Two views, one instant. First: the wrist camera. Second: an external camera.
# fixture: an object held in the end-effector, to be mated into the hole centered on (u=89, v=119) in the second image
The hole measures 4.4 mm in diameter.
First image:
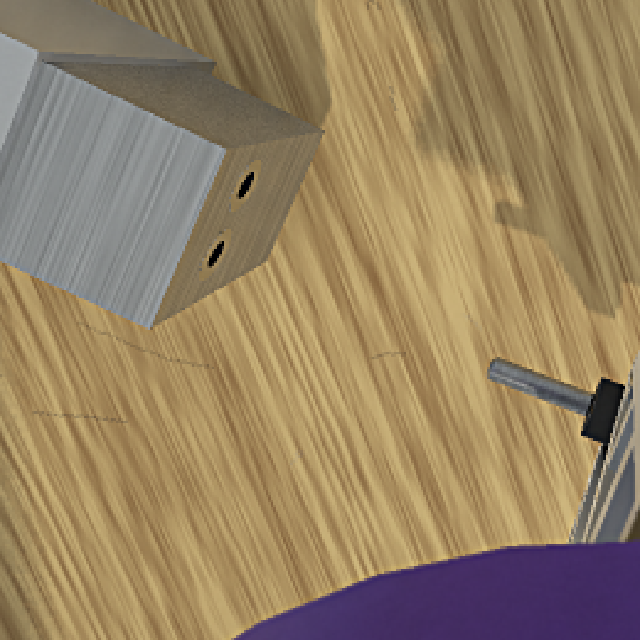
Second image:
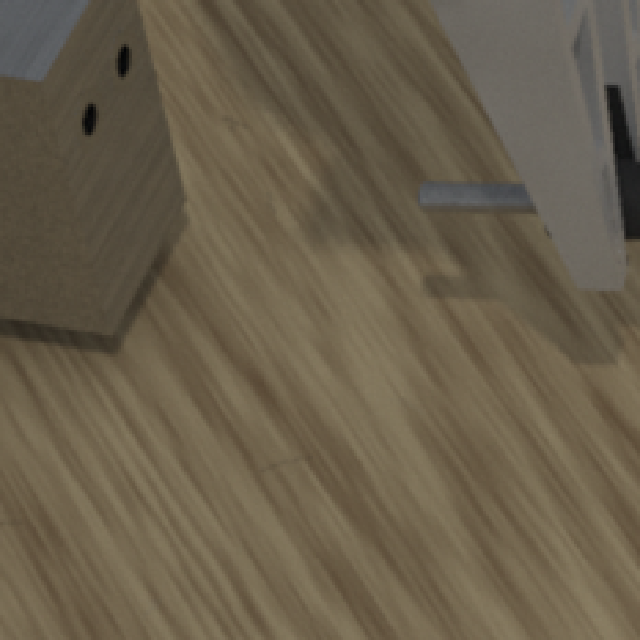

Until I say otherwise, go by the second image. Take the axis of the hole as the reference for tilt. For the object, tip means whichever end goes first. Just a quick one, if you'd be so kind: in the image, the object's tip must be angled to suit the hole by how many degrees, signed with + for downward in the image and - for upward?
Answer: -7°
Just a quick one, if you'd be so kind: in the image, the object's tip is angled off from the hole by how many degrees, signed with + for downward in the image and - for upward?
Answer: +7°
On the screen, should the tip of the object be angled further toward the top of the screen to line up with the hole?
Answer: Yes
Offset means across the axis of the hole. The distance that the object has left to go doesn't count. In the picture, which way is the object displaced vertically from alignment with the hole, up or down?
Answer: Down
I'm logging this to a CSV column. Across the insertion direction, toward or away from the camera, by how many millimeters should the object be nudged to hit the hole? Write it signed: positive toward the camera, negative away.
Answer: 4
